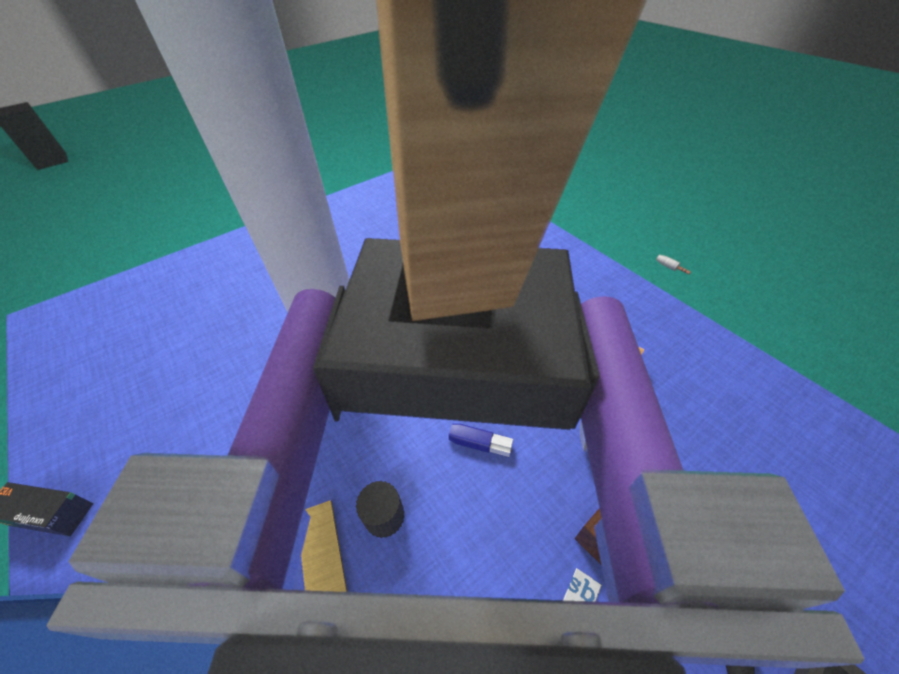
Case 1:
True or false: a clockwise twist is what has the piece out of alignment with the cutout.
False

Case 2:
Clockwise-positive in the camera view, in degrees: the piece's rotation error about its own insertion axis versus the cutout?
-16°

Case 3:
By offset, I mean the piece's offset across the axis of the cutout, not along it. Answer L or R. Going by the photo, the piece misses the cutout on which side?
R

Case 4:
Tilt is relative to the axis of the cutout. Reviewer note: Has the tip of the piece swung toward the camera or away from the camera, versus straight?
The tip has swung 18° away from the camera.

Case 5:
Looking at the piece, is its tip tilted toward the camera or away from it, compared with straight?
away

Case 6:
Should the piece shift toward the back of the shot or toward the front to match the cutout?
Toward the back

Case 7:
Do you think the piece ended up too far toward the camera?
Yes

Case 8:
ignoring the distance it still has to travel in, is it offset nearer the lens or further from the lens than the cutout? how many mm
nearer the lens, 5 mm

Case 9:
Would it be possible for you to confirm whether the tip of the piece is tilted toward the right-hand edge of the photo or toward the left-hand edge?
It is tilted toward the left-hand edge.

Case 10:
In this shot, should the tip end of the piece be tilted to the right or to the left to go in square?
It should be tilted to the right.

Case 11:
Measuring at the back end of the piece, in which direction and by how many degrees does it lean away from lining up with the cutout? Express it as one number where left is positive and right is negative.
-3°
